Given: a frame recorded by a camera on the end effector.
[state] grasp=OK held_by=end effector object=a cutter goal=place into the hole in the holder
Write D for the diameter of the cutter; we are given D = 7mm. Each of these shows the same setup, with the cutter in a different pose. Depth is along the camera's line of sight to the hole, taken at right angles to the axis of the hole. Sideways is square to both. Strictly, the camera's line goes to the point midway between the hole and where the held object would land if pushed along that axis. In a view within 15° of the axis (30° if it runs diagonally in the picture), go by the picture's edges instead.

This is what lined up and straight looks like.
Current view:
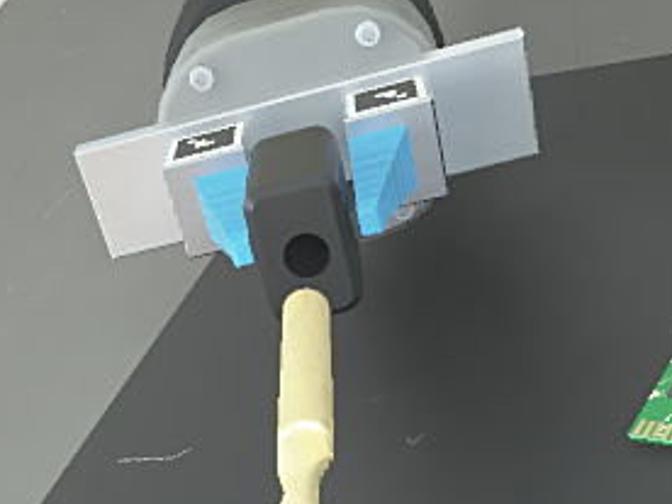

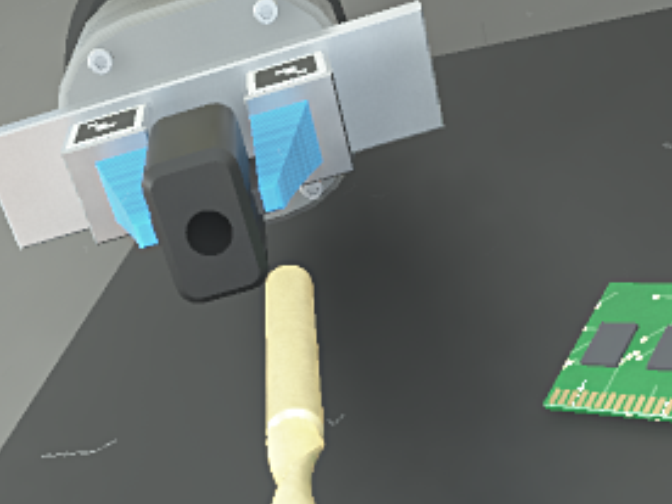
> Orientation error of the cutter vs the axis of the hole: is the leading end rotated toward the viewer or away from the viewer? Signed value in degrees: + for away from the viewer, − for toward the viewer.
-3
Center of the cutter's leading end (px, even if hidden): (288, 284)

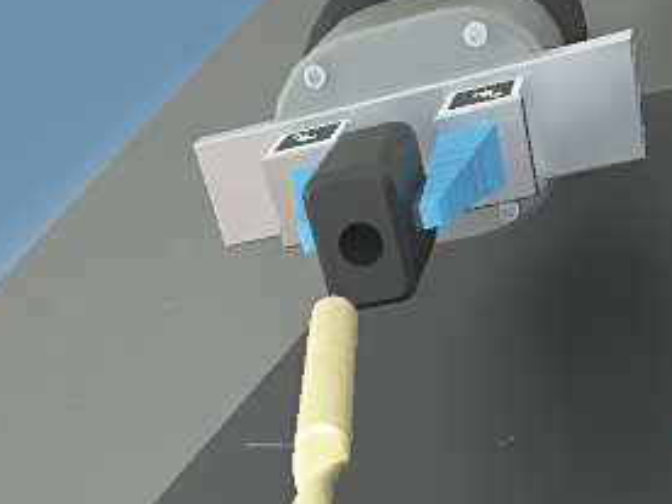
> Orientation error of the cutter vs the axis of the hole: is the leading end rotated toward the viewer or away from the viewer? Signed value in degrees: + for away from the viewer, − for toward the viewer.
5
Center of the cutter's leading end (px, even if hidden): (334, 316)
